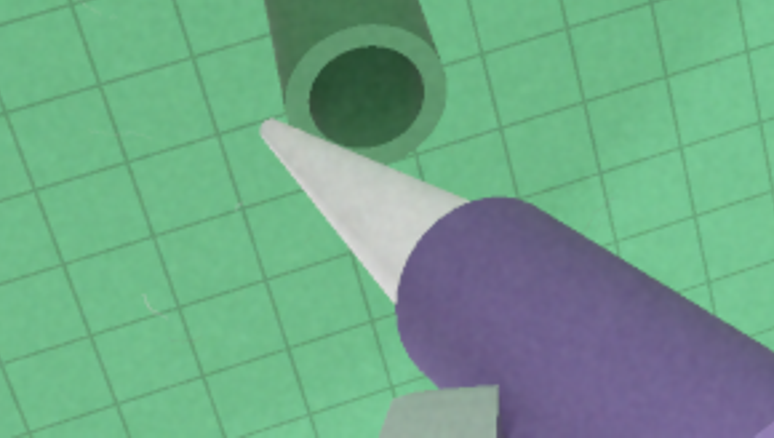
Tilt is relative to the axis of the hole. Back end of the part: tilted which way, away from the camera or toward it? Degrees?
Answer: Toward the camera, 14°
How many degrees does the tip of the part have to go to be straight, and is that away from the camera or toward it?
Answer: 14°, toward the camera
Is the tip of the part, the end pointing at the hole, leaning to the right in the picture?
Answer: No
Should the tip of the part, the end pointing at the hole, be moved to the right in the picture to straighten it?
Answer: Yes
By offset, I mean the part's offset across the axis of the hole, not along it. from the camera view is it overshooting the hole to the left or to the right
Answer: to the left
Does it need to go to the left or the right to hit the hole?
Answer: right
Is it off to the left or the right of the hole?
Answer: left
